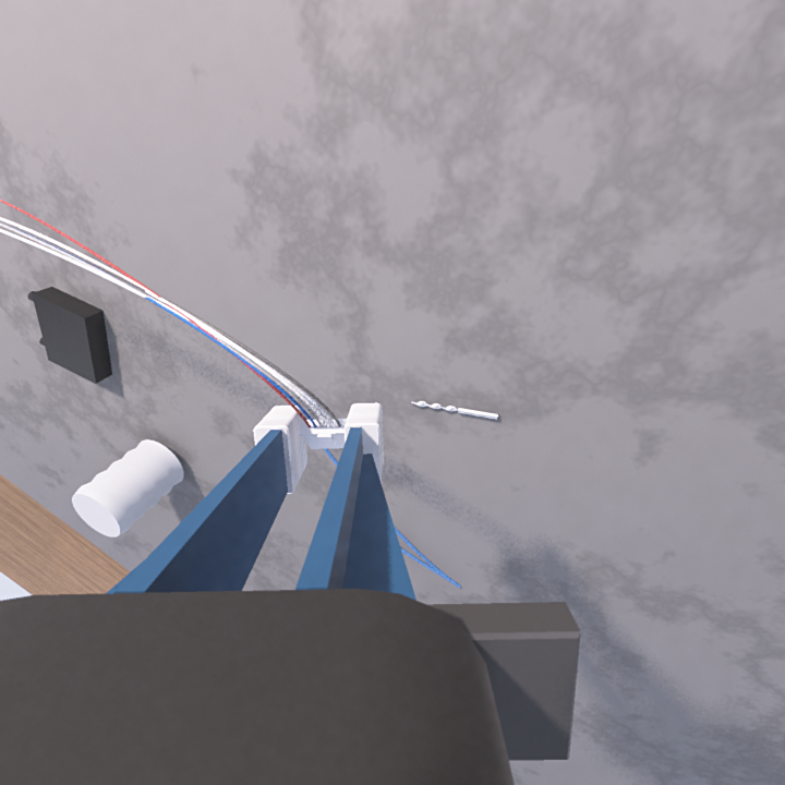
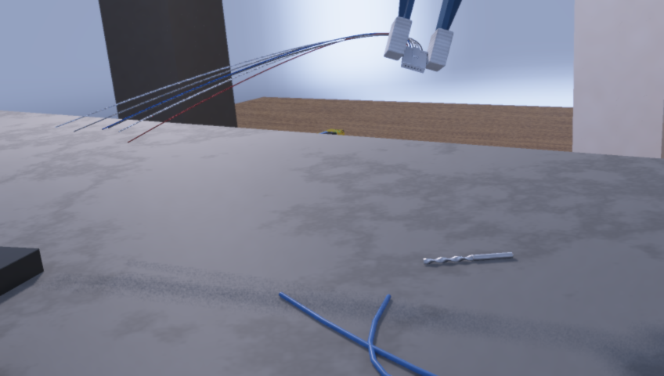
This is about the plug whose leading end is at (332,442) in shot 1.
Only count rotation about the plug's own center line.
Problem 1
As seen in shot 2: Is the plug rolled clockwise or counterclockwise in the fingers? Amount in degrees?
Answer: 0 degrees
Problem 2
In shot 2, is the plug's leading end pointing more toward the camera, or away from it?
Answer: toward
